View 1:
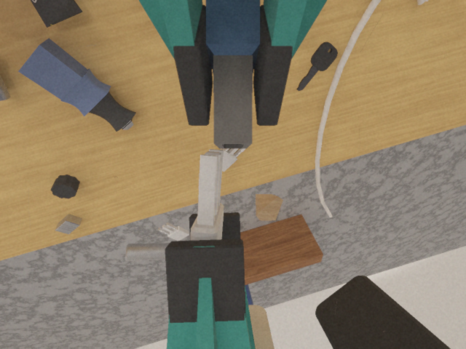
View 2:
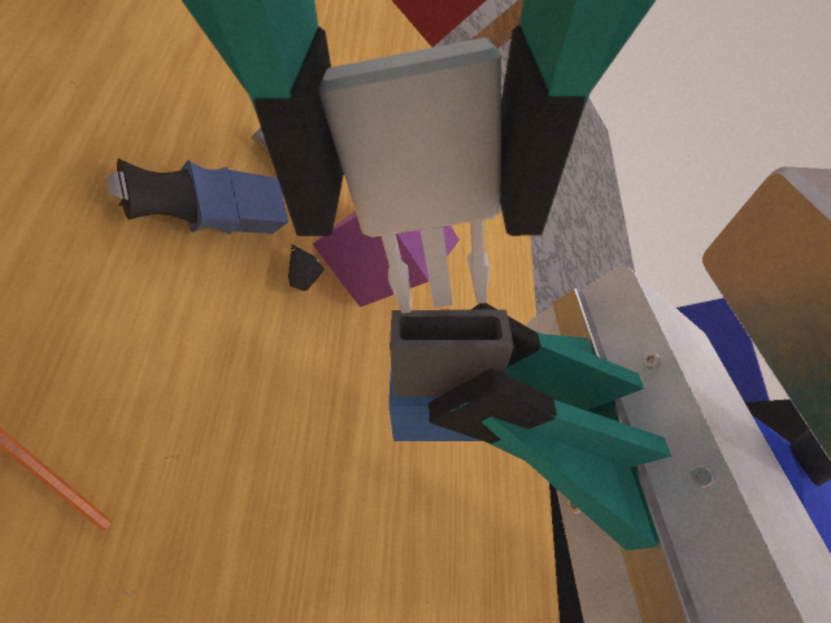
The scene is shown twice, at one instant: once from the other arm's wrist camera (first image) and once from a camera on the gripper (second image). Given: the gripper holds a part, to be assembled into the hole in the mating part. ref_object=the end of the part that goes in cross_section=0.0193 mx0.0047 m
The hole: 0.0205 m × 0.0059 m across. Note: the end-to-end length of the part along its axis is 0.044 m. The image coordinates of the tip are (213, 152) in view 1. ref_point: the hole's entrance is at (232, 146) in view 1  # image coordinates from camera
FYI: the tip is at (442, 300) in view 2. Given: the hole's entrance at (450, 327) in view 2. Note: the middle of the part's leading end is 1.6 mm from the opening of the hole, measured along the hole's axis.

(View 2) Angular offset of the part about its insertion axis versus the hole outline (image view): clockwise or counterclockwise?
counterclockwise
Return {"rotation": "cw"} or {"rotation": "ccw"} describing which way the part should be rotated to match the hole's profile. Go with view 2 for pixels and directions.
{"rotation": "cw"}
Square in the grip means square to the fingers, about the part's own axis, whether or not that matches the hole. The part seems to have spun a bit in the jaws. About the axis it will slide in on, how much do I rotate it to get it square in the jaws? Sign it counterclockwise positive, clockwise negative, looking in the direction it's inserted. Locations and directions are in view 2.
-2°
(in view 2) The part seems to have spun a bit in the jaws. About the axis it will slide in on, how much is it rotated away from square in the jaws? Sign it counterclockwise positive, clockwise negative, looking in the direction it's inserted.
2°
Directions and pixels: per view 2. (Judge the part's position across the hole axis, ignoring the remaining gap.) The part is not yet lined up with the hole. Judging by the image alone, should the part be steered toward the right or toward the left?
Toward the right
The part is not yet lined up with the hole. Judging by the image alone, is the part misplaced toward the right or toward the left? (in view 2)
Toward the left
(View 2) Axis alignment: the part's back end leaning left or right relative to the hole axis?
Left
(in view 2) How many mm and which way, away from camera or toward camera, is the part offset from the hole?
6 mm away from the camera.
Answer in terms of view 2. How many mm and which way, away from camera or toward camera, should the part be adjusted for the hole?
6 mm toward the camera.
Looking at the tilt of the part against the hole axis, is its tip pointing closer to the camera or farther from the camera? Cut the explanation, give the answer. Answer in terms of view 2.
Closer
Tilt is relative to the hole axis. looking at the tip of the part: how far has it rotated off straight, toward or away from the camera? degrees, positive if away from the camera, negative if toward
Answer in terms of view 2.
-3°
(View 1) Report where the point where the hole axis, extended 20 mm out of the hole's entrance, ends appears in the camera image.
(233, 212)
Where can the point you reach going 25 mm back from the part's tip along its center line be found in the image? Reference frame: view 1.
(208, 228)
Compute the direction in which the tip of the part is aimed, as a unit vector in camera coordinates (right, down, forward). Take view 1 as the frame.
[0.08, -0.97, -0.21]
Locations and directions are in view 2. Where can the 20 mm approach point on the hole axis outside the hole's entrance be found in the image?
(457, 253)
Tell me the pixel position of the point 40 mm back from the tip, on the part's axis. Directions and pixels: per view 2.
(410, 90)
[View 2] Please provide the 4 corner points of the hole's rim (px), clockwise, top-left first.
(399, 316), (499, 316), (503, 339), (398, 339)
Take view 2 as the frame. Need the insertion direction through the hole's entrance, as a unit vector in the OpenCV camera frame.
[0.01, 0.63, 0.78]
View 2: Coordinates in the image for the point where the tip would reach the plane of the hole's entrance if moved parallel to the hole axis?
(442, 304)
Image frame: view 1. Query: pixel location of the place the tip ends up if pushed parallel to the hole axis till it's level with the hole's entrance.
(213, 146)
